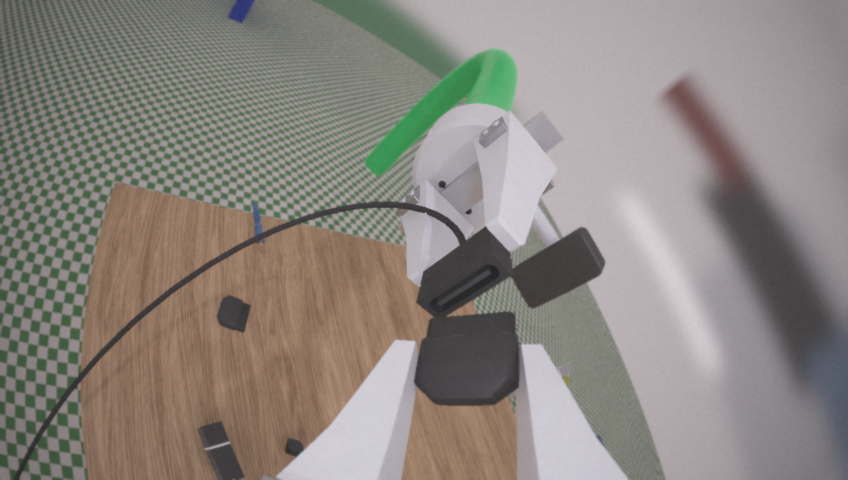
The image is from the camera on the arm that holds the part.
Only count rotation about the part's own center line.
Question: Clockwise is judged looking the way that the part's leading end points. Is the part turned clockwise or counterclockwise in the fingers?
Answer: Counterclockwise

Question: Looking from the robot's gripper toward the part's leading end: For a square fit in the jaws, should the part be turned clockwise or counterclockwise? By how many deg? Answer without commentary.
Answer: 15 degrees clockwise
